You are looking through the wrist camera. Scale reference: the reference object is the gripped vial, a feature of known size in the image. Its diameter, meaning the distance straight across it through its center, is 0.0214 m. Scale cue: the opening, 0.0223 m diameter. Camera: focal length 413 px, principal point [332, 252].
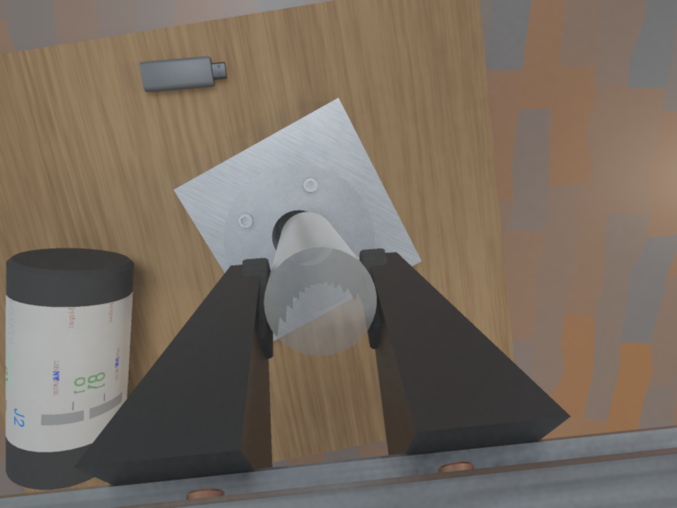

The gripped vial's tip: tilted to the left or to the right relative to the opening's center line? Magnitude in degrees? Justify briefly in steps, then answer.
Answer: Tip at [307, 238]
50 mm back along its center line: [312, 263]
If it were straight, that would be at [307, 264]
The difference has a component of 5.3 px to the right
At about 3.58 px/mm, that's 5.3 / 3.58 = 1.5 mm
Its back end leans asin(1.5 / 50) = 2° that way, so its tip points to the left
So: 2° left

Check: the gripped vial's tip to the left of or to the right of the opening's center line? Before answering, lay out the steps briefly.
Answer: Tip at [307, 238], opening at [299, 236]
Gap along the axis ≈ 6.7 mm
Pushed straight in, it lands at [307, 236]
Its miss has a component of 8.7 px to the right
Scale that way ≈ 2.42 px/mm
Offset = 8.7 / 2.42 = 3.6 mm
So: Right
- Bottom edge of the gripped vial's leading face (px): [307, 262]
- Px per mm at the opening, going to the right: 2.4
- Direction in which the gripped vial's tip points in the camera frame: [-0.09, -0.17, 0.98]
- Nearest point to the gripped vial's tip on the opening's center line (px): [298, 239]
